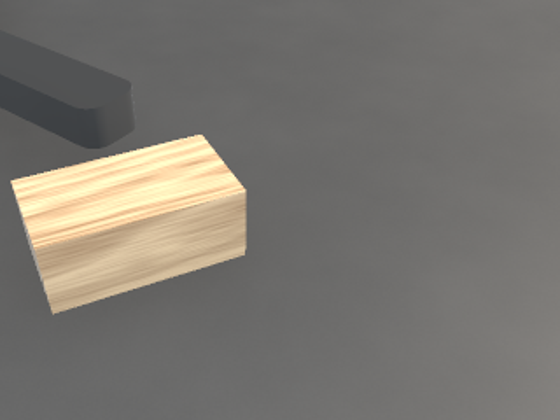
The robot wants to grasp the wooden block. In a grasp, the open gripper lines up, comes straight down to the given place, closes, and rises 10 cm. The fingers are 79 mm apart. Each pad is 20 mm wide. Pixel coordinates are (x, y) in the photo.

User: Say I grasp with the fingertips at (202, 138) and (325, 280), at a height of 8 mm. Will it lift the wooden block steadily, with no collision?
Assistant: No
